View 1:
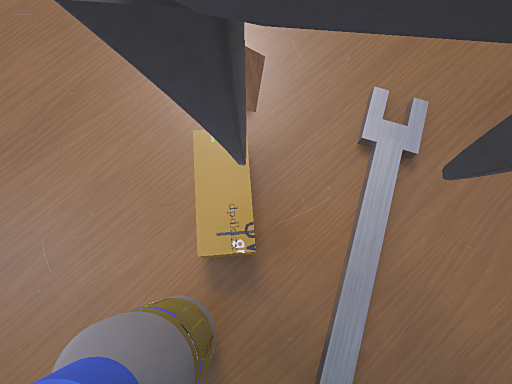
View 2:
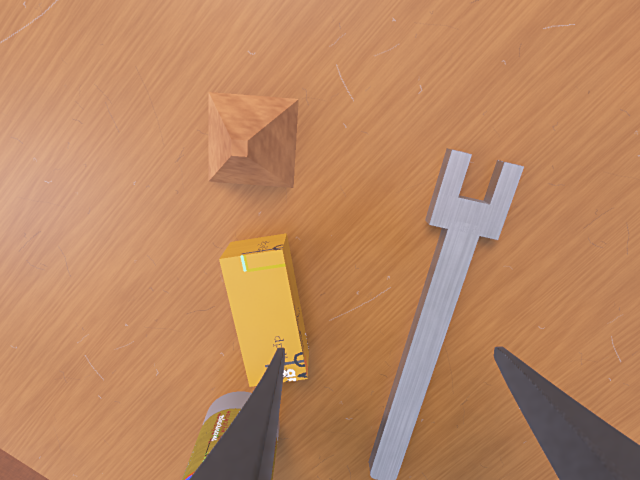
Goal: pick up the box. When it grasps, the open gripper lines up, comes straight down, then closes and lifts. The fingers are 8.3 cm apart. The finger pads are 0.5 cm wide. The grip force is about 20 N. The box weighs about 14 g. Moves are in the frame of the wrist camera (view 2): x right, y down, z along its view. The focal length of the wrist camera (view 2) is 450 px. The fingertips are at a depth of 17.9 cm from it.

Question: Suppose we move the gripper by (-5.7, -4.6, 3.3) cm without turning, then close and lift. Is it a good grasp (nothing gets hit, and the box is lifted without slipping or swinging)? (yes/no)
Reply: no

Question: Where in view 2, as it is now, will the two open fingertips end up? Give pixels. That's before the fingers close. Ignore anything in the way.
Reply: (170, 238) and (346, 236)

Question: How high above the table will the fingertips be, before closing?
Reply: 1.8 cm
